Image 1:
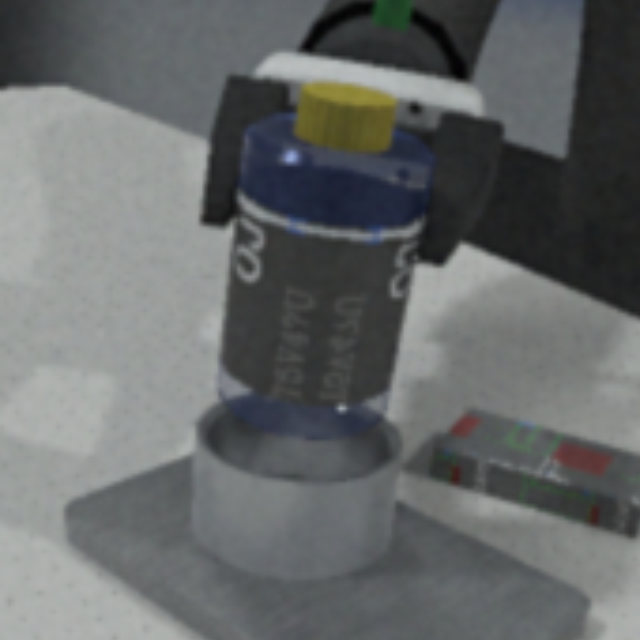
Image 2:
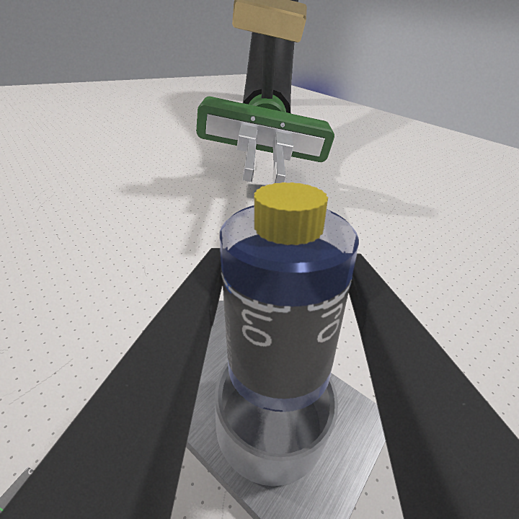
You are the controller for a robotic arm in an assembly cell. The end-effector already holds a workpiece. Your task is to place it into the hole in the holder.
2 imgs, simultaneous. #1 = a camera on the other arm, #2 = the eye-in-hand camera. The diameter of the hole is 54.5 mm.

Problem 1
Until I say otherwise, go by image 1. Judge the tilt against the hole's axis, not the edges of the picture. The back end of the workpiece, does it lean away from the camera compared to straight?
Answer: No

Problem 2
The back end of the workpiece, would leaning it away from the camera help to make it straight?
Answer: Yes

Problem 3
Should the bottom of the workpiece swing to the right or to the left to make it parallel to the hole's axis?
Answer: right

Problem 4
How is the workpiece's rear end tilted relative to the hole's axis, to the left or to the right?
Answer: right

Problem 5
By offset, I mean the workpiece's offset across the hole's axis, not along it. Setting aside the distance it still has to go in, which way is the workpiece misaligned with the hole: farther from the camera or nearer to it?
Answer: Nearer

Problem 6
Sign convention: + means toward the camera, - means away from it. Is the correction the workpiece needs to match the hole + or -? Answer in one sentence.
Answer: The correction is -.

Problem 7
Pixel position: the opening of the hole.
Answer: (299, 432)

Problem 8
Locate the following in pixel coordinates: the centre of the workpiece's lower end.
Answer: (301, 397)

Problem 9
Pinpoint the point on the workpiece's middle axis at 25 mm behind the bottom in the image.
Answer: (313, 318)

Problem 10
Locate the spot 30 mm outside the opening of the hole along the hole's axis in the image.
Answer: (307, 337)

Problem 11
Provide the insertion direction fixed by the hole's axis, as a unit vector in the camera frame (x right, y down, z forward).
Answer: [-0.12, 0.90, 0.42]

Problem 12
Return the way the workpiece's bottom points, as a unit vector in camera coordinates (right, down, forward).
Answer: [-0.18, 0.86, 0.48]

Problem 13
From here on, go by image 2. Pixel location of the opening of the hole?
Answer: (276, 392)

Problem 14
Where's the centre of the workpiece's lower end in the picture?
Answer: (278, 366)

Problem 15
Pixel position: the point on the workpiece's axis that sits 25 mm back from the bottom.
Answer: (281, 330)

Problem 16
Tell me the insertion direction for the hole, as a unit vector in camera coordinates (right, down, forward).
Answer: [-0.07, 0.78, 0.62]

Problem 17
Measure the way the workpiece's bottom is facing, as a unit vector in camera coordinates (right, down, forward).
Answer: [-0.01, 0.83, 0.55]

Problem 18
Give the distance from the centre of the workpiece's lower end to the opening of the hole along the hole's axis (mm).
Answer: 14.0 mm

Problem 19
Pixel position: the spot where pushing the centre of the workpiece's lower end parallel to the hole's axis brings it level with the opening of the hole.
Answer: (276, 381)

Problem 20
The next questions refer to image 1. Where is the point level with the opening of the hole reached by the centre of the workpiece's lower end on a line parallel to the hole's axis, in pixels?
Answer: (297, 441)

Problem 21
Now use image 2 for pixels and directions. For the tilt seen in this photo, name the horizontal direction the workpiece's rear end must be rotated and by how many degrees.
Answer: Right, 4°

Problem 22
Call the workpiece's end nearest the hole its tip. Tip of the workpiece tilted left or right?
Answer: Right
